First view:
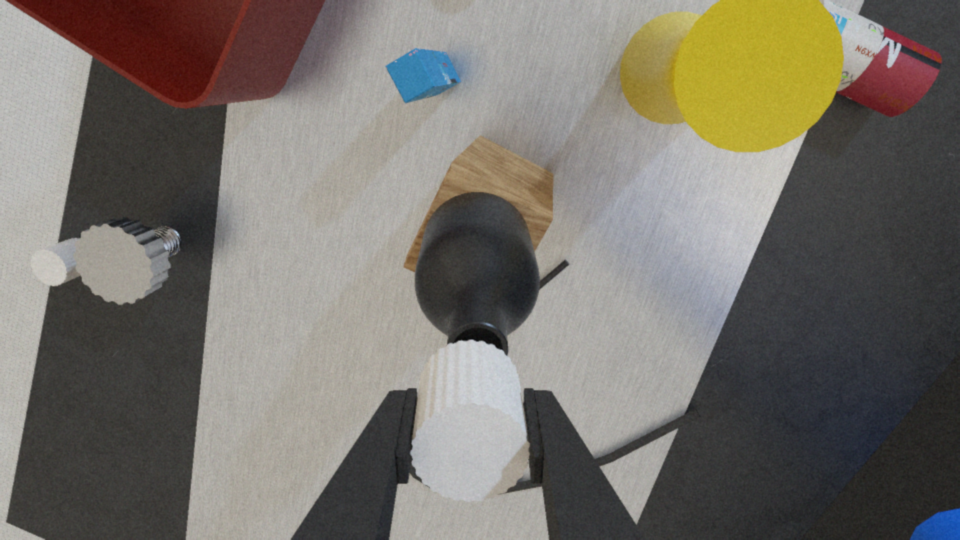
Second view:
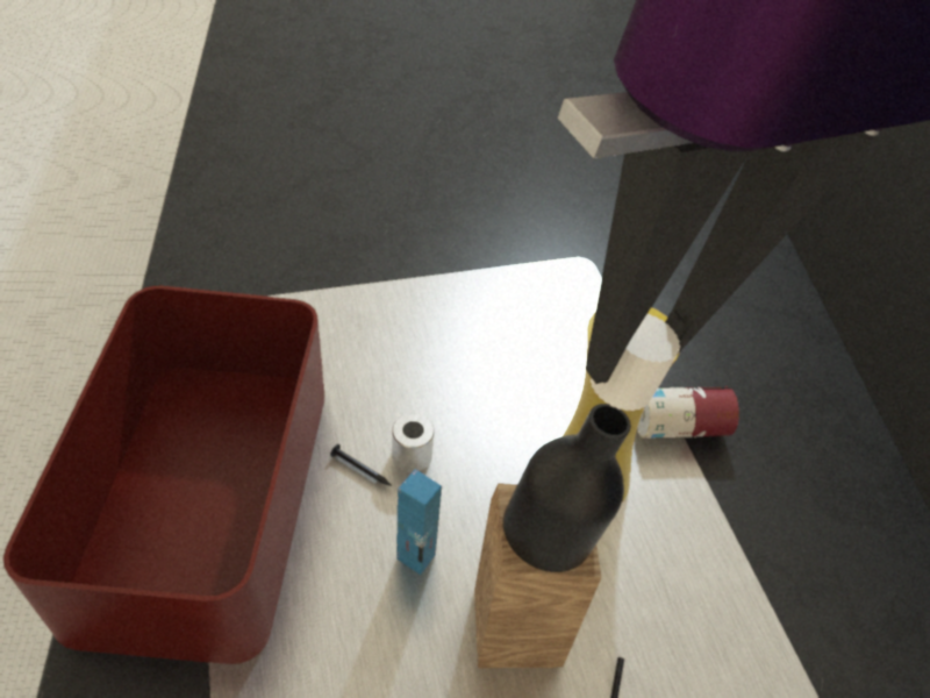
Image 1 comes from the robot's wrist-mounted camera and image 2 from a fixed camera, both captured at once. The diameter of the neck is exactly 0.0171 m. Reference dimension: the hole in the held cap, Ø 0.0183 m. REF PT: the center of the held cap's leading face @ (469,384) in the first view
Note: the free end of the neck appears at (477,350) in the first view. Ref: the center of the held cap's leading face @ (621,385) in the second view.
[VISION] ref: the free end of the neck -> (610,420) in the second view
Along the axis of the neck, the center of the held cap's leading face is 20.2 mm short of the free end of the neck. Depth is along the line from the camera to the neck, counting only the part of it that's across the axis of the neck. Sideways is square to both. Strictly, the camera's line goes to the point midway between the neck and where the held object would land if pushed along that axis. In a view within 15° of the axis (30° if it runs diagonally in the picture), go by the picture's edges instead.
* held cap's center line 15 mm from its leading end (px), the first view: (470,421)
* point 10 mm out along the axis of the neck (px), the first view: (477,369)
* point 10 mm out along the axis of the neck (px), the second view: (619,404)
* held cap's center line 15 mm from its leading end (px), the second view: (635,358)
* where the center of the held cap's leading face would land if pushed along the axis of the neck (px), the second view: (603,417)
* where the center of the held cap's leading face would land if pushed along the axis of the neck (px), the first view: (470,343)
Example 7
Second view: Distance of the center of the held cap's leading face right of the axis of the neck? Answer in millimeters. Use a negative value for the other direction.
-2.9
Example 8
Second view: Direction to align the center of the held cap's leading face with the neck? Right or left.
right
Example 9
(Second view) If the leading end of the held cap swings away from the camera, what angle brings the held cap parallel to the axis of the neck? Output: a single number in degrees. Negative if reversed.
2
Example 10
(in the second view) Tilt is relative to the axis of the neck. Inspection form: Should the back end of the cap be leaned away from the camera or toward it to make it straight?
The back end should be leaned 2° toward the camera.
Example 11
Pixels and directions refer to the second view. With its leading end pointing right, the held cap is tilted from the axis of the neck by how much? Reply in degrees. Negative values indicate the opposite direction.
1
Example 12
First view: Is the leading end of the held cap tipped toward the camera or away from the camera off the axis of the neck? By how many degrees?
2° away
